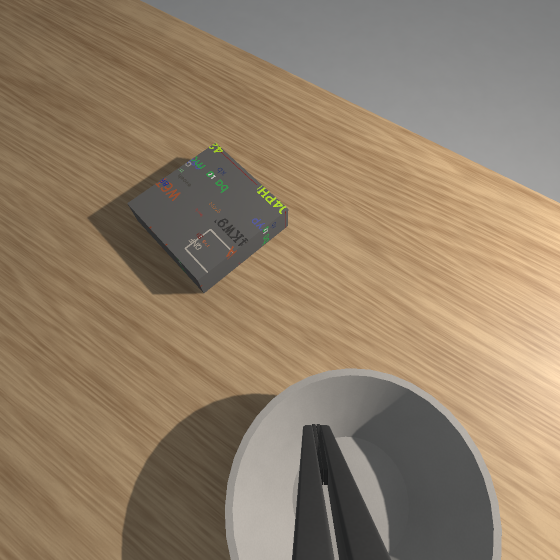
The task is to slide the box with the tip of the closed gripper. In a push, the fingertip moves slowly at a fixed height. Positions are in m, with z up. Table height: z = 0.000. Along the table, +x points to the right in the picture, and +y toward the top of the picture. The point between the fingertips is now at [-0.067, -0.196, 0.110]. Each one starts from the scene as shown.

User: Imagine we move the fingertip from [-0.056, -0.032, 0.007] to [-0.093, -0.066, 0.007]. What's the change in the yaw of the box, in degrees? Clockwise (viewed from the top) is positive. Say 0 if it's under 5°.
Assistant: 27

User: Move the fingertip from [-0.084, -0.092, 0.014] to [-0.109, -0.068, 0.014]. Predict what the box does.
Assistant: It slides along with almost no turn.

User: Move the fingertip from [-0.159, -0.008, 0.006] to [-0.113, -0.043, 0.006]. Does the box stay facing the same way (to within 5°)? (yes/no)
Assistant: no

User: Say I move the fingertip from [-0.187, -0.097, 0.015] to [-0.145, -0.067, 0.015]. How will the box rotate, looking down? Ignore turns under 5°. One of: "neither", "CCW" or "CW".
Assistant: neither

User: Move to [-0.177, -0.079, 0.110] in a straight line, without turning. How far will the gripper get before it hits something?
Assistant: All the way

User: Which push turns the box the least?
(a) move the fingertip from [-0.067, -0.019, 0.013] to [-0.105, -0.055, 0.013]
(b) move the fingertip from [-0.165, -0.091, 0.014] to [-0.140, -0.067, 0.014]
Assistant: (b)
